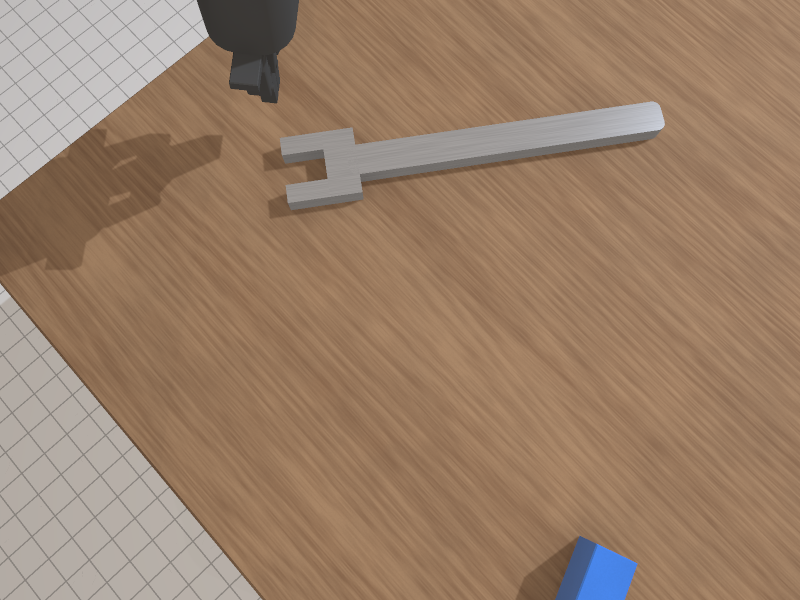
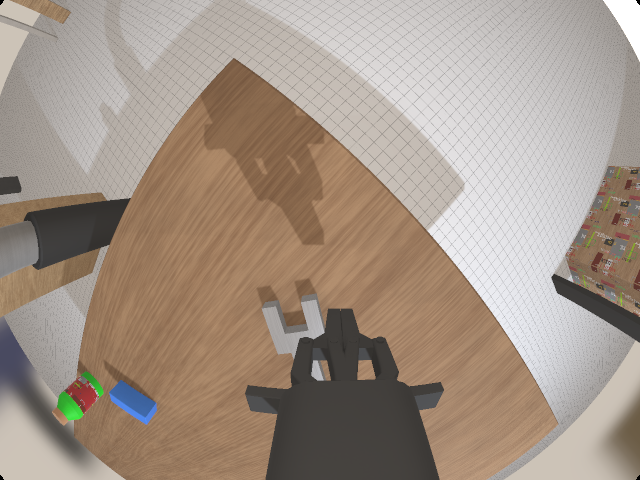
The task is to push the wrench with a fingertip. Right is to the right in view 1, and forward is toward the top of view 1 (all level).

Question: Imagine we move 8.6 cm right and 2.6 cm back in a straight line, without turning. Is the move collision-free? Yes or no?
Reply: Yes
